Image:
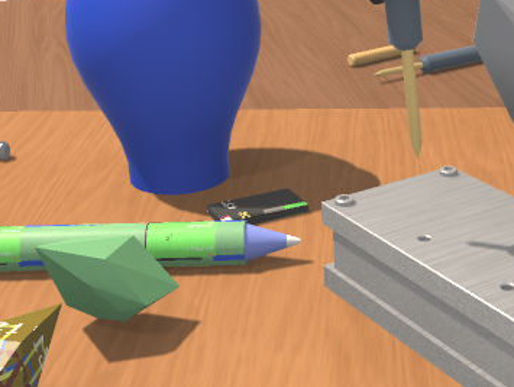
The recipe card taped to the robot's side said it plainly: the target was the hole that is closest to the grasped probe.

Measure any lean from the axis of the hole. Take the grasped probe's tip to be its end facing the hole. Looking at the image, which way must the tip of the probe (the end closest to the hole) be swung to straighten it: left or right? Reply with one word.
left
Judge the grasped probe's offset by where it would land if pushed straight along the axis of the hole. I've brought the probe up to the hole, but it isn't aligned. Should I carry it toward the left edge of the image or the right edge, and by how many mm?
The right edge, 2.1 mm
